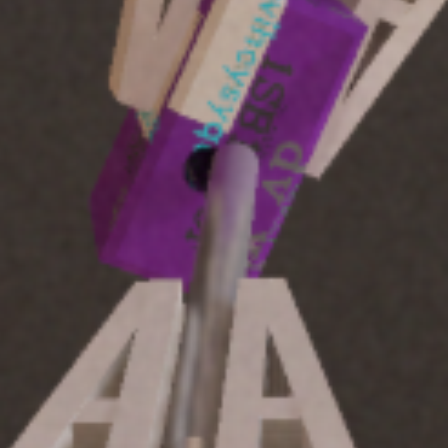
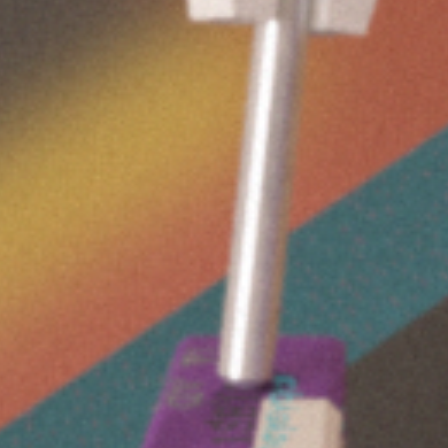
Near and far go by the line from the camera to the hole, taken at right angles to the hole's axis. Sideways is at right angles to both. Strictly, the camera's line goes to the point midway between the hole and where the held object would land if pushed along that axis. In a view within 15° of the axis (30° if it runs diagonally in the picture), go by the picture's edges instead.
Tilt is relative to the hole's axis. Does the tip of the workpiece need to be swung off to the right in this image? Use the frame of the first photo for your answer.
No.
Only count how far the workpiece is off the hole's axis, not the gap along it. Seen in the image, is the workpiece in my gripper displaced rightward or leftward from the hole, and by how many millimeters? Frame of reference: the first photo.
Rightward, 3.4 mm
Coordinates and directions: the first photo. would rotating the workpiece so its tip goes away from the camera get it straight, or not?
yes
